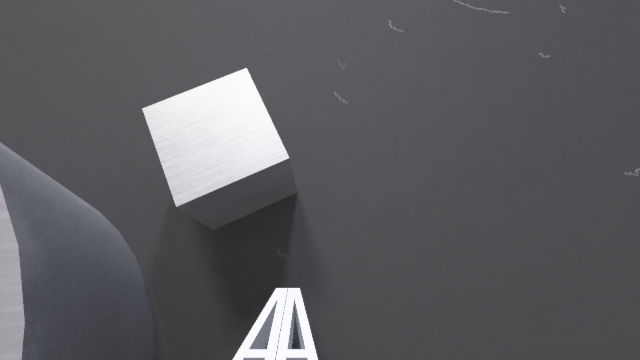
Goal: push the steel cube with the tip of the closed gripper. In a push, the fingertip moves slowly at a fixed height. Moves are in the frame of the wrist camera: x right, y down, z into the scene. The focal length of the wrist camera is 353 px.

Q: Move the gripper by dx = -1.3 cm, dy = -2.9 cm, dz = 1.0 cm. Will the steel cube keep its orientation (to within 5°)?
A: Yes.

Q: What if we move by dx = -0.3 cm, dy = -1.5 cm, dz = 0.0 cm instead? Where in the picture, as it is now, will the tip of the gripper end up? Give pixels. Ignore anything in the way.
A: (279, 242)

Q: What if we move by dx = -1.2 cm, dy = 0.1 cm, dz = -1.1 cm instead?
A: (237, 311)
